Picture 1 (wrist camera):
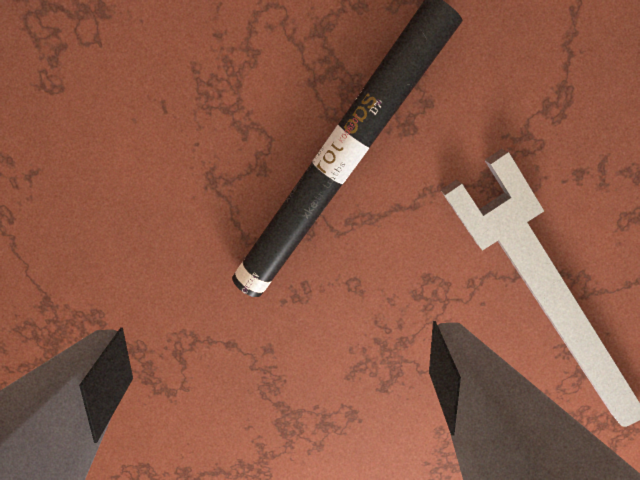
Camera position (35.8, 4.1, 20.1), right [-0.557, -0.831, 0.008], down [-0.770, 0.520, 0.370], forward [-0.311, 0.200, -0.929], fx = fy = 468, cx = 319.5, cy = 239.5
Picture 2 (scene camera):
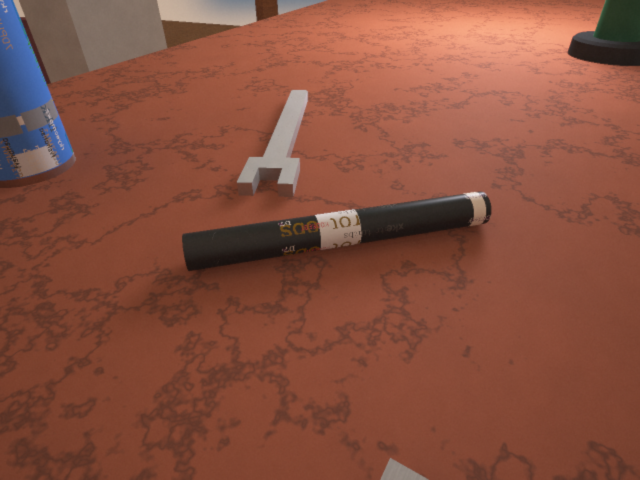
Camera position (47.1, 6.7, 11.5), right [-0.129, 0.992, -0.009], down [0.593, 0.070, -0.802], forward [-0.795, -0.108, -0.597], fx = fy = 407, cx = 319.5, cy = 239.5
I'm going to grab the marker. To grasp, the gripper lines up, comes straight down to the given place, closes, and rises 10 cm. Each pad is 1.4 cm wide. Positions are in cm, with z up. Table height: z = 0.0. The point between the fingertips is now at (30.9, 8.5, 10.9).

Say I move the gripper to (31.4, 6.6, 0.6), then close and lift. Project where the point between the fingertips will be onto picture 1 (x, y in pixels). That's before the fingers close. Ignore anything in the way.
(324, 179)

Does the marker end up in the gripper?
Yes.
